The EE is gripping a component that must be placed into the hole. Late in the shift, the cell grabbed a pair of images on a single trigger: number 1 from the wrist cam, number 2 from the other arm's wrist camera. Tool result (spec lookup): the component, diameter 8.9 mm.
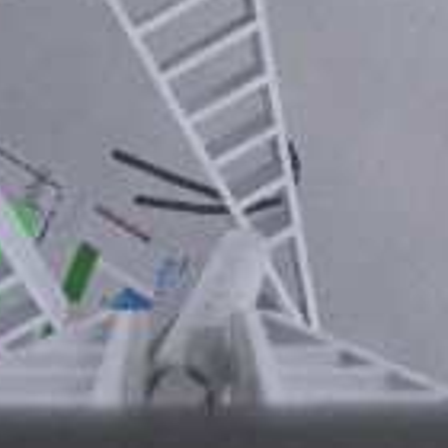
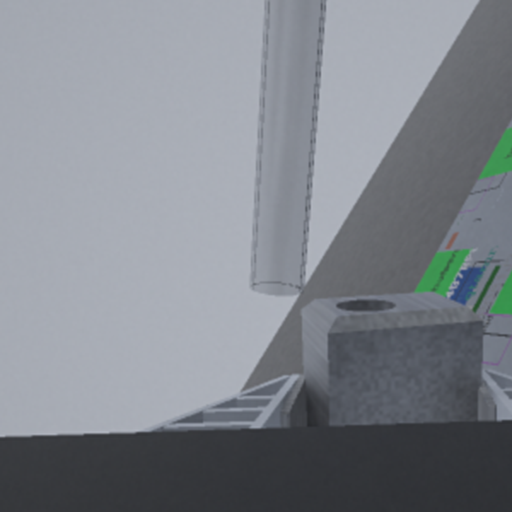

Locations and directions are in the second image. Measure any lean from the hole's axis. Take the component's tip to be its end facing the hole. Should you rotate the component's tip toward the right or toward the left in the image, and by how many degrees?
Toward the right, 6°

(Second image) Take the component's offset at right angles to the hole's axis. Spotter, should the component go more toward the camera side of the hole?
No

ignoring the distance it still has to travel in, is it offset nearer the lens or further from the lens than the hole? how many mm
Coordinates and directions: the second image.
nearer the lens, 14.0 mm

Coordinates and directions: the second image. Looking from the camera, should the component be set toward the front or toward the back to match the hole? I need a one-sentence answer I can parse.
It should be set toward the back.

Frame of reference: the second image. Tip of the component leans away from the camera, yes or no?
Yes

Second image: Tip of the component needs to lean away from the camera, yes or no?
No

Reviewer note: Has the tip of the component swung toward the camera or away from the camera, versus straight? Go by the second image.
The tip has swung 4° away from the camera.

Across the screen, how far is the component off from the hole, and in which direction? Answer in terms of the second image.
15.8 mm to the left

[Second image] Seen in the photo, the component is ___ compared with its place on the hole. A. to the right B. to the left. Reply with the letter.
B

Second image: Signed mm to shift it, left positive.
-15.8 mm
